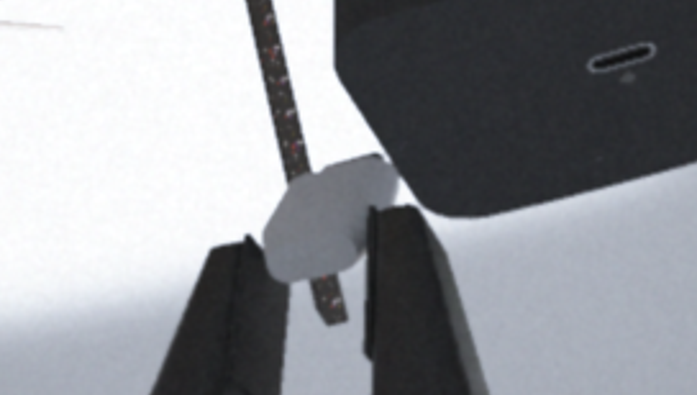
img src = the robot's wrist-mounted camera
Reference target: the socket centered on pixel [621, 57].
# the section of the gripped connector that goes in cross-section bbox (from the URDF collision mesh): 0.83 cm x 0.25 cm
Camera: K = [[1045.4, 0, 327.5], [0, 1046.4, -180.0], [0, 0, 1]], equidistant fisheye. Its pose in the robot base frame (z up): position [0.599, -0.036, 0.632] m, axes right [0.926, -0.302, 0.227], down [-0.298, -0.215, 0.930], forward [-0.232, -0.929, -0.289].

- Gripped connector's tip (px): (353, 165)
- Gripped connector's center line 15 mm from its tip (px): (330, 217)
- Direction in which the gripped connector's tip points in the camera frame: [0.19, -0.07, 0.98]
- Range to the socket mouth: 14.1 cm
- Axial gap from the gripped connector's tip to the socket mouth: 15 mm
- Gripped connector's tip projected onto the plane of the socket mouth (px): (352, 73)
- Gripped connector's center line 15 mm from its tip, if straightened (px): (354, 273)
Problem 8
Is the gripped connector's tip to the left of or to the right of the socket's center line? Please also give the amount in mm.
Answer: Left, 35 mm
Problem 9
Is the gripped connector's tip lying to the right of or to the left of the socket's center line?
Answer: Left
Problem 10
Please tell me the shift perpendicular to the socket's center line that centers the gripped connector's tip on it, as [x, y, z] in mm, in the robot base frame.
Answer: [33.8, -8.9, 7.0]
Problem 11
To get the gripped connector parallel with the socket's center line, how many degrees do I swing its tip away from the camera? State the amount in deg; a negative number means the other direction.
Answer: -34
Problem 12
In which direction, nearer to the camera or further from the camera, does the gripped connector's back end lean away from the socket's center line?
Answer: Nearer
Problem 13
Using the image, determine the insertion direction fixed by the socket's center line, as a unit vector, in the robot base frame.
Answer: [0.00, -0.62, -0.79]
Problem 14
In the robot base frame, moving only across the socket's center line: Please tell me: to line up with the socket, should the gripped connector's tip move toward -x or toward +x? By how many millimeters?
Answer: +x, 34 mm
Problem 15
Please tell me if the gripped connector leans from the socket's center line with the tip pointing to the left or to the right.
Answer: Right
